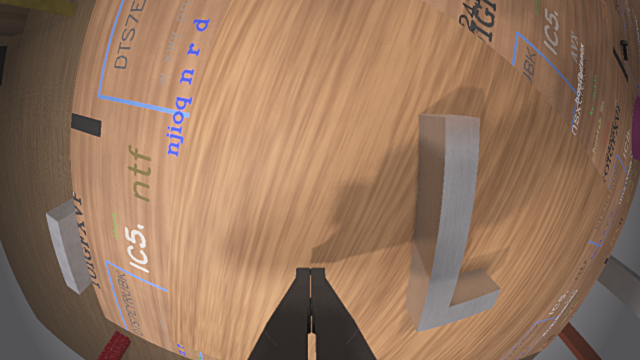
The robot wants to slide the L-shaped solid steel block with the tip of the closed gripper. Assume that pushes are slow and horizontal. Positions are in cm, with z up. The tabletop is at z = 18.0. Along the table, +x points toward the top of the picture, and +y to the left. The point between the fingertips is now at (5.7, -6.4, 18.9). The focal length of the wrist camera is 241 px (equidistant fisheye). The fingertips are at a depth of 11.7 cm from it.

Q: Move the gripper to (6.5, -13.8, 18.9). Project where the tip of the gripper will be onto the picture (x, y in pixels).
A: (445, 250)

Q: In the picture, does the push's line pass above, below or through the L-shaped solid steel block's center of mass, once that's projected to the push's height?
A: Through it

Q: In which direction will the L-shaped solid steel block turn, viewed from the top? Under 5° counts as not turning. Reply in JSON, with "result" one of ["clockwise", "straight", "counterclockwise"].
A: {"result": "straight"}
